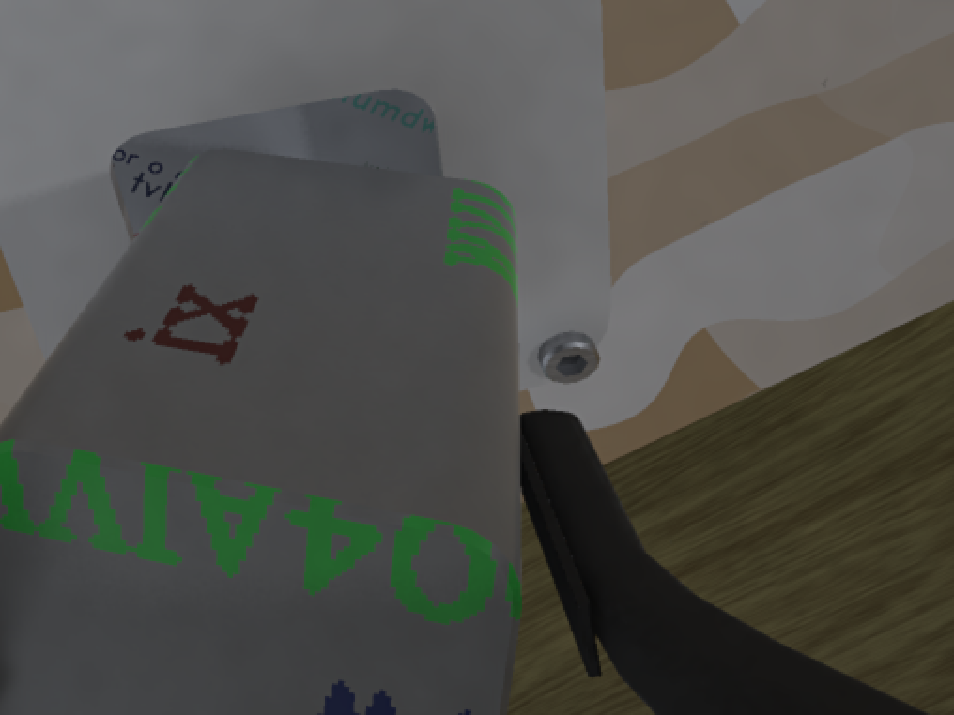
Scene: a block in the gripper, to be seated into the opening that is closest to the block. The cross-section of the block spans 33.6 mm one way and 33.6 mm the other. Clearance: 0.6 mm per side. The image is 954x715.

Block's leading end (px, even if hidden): (336, 313)
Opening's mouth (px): (291, 238)
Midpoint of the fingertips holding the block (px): (265, 474)
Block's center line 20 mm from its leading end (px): (302, 427)
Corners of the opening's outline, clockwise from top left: (98, 140), (431, 81), (462, 325), (172, 372)
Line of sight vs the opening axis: 41°
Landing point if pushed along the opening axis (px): (325, 244)
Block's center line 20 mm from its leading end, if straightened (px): (361, 476)
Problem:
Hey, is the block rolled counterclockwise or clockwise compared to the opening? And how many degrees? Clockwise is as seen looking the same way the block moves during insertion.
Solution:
12° clockwise
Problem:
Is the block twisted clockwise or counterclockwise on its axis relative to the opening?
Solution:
Clockwise
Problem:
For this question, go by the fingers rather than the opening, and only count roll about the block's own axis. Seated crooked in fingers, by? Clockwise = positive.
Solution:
+14°
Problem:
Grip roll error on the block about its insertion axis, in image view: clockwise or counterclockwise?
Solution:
clockwise
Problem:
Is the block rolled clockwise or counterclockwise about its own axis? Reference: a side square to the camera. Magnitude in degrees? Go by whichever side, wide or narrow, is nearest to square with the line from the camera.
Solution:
11° counterclockwise
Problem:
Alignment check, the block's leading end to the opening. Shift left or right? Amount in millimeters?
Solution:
3.7 mm left
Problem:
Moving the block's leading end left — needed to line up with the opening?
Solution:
Yes
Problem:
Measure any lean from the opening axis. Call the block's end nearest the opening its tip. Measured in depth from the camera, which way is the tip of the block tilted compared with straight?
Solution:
Away from the camera
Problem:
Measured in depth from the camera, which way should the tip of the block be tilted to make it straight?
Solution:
Toward the camera
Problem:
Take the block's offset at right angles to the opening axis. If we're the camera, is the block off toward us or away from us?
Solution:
away from us
